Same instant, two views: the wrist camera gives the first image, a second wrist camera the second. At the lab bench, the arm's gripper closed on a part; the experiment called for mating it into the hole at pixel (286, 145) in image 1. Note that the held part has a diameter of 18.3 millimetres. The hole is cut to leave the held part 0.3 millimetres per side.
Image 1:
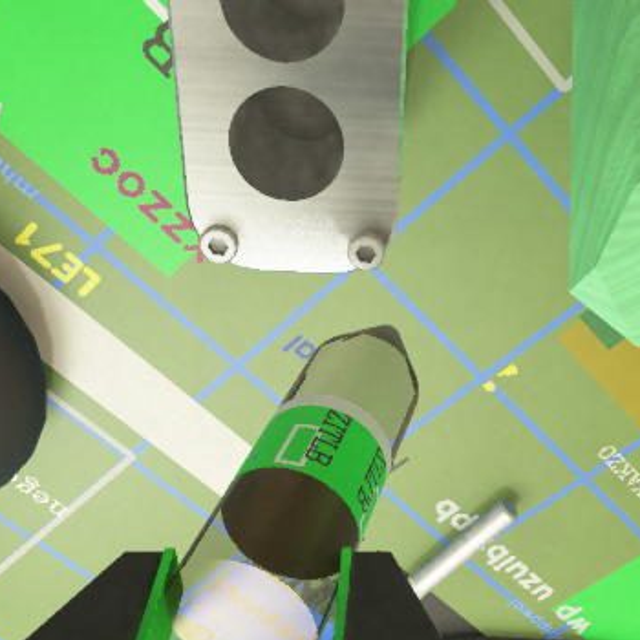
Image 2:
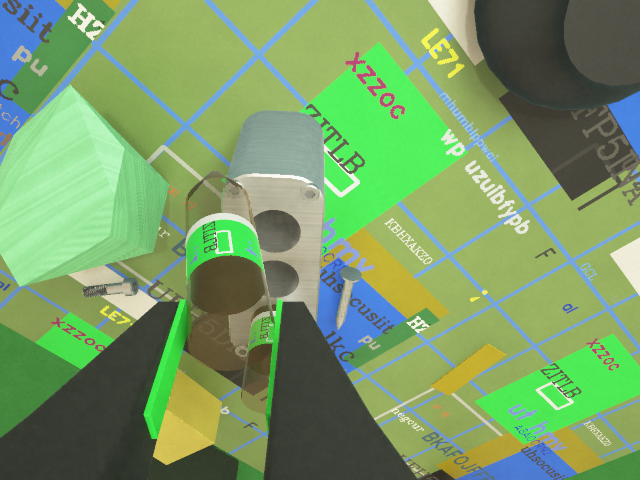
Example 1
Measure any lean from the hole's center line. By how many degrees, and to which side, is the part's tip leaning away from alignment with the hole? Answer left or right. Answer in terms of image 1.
12 degrees, right

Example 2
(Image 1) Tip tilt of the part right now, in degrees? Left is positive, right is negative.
-12°

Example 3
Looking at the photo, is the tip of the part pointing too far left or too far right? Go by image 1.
It's pointing too far right.

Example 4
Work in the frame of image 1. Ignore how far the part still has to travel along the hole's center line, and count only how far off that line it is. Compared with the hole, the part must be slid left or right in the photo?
Left

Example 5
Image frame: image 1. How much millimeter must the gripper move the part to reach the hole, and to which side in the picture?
22 mm to the left

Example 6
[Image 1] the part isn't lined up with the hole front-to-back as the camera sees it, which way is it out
back, away from the camera

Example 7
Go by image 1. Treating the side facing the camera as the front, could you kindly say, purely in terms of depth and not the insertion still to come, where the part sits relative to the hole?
Behind it
